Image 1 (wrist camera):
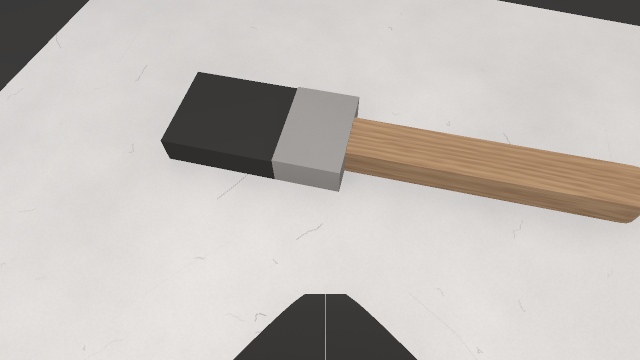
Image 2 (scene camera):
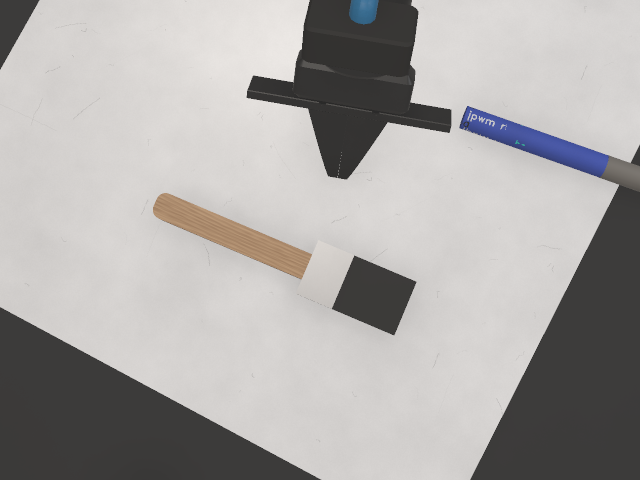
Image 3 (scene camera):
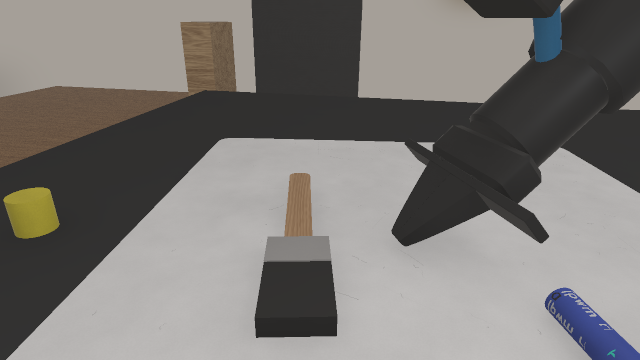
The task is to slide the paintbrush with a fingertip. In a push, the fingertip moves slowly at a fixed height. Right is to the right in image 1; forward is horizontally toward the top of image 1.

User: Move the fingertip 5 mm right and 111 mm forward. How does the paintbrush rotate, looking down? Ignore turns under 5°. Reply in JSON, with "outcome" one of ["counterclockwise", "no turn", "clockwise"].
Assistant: {"outcome": "clockwise"}
